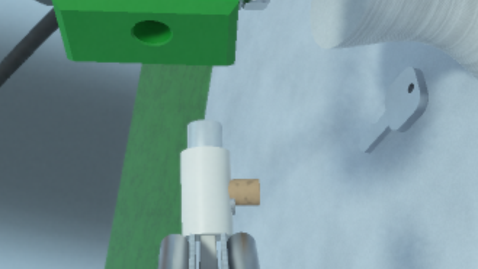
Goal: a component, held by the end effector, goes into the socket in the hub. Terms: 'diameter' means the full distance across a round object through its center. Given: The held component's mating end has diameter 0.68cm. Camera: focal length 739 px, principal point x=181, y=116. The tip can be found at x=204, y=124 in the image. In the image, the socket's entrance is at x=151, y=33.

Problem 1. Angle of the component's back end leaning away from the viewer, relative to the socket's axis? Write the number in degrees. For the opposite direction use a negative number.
12
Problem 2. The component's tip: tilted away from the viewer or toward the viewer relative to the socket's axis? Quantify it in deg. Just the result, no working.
toward, 12°
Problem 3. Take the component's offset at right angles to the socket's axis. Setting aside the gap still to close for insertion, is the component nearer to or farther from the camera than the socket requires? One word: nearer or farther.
farther
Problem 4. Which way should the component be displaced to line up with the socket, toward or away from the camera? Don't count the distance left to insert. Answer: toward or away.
toward
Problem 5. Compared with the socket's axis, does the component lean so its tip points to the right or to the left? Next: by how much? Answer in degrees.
left, 5°
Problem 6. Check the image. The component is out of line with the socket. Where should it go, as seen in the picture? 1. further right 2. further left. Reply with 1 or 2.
2
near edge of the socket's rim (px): x=151, y=21
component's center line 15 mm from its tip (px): x=206, y=199
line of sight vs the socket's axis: 53°
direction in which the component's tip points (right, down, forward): [-0.02, -0.95, 0.32]
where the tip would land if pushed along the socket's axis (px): x=207, y=54
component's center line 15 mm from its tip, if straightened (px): x=201, y=194
